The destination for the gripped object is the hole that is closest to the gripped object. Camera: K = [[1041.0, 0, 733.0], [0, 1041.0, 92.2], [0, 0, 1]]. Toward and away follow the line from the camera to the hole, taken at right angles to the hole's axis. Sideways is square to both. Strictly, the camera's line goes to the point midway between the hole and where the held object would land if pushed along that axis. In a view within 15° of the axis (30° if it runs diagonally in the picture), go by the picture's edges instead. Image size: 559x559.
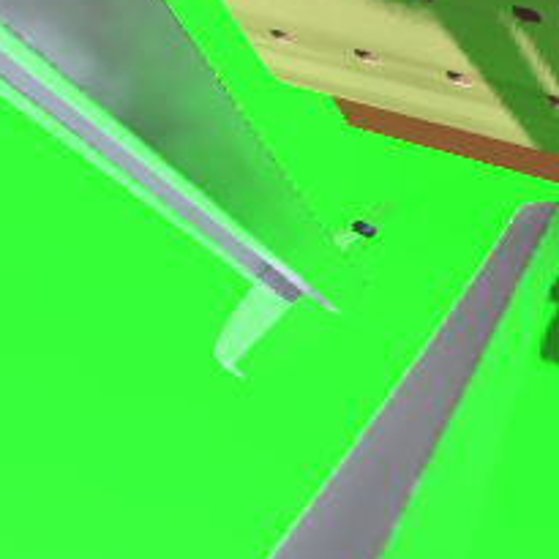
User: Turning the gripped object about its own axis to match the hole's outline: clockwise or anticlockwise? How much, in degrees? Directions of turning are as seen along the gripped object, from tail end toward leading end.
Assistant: Can't tell exactly from this view: somewhere between 41 deg clockwise and 3 deg anticlockwise. A closer look or another angle would help.

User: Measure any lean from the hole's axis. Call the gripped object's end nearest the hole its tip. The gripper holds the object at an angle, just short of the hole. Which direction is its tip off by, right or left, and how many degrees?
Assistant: Right, 6 degrees

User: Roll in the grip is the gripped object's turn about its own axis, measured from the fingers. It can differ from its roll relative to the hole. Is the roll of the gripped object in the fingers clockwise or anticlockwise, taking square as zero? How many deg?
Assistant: Unclear from this view: probably between 36 deg clockwise and 9 deg anticlockwise. A closer look or another angle would help.

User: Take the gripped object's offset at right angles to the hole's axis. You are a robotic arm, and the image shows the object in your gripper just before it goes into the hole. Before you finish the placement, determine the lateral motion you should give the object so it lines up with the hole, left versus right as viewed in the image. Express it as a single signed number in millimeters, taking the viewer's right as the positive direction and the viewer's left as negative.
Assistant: -3 mm

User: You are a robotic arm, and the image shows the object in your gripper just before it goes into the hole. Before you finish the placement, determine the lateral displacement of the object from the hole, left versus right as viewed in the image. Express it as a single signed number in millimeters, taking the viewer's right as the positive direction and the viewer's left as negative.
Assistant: +3 mm

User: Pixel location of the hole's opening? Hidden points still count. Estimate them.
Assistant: [459, 79]

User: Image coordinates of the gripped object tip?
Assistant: [388, 204]

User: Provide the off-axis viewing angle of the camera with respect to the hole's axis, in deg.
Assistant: 61 deg

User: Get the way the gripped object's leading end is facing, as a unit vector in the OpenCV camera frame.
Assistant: [0.49, -0.64, 0.59]

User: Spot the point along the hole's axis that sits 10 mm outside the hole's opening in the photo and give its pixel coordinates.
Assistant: [423, 124]

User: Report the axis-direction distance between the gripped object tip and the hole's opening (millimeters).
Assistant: 24 mm

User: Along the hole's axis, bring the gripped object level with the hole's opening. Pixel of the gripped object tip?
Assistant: [477, 90]

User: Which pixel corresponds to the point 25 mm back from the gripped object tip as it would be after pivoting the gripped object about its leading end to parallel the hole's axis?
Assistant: [275, 349]
